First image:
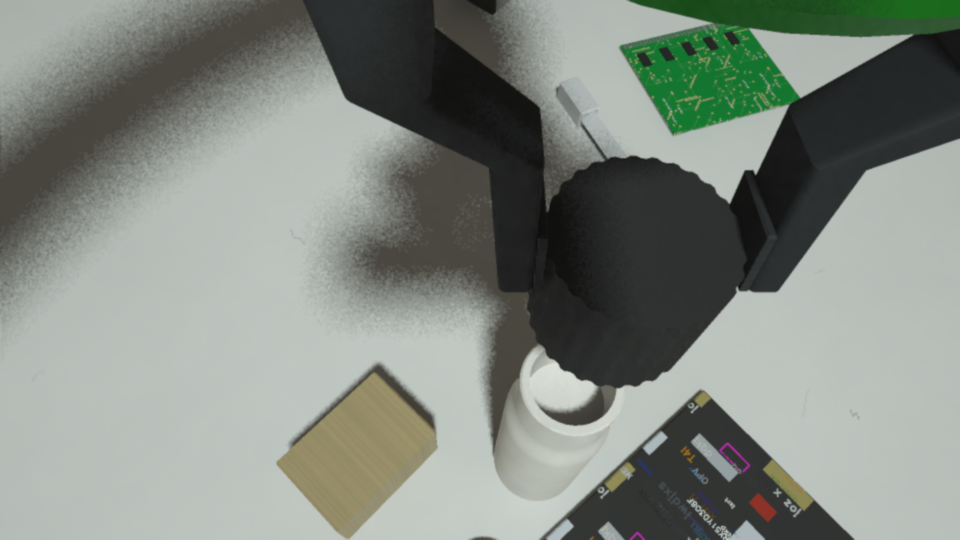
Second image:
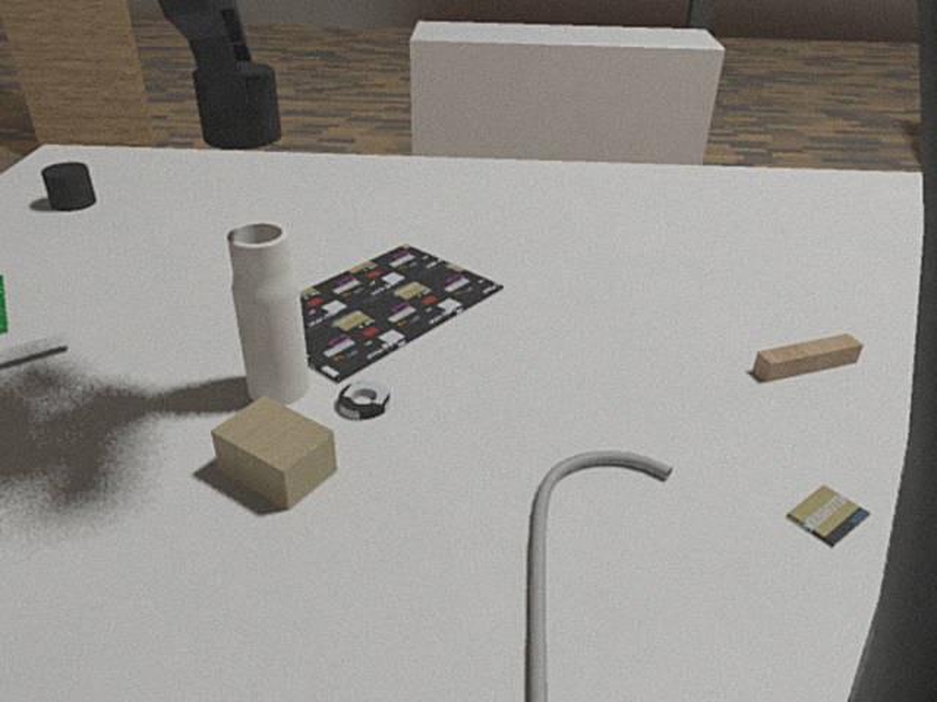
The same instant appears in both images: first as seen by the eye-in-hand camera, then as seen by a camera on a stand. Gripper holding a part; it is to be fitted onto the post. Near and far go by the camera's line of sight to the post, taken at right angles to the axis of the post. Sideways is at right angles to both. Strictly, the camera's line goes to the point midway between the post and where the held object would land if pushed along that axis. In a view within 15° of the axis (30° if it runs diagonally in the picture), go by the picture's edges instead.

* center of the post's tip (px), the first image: (573, 382)
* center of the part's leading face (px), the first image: (609, 308)
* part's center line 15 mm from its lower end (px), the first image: (625, 275)
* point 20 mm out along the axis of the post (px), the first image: (585, 356)
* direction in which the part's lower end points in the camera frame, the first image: [-0.04, 0.47, 0.88]
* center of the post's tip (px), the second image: (257, 233)
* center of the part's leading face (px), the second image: (243, 137)
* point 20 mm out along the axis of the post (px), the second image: (252, 195)
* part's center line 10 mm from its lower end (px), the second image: (240, 115)
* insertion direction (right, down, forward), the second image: [-0.02, 0.83, 0.56]
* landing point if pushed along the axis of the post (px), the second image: (257, 233)
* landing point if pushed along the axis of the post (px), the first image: (572, 381)
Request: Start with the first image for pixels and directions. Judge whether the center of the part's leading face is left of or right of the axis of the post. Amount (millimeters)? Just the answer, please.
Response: 0.2 mm left
